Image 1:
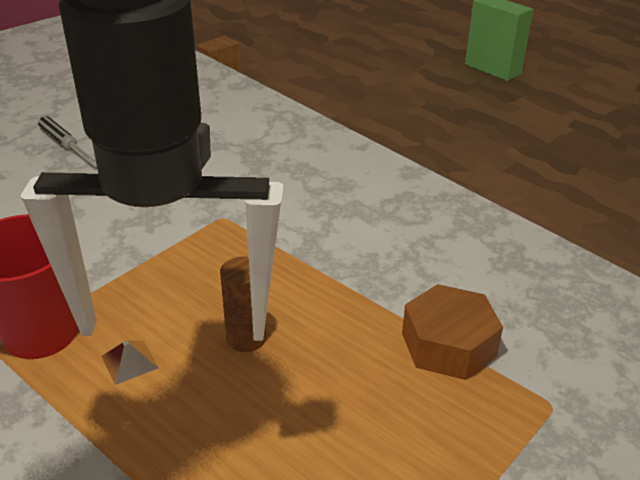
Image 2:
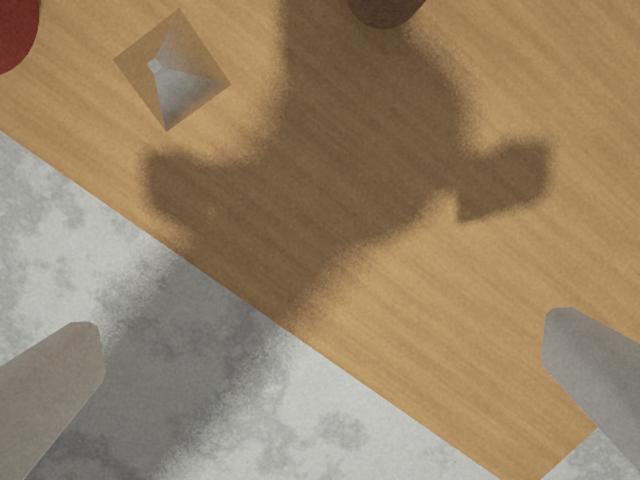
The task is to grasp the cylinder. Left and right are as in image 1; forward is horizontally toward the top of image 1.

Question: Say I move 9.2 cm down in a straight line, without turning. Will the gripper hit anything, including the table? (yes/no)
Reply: no
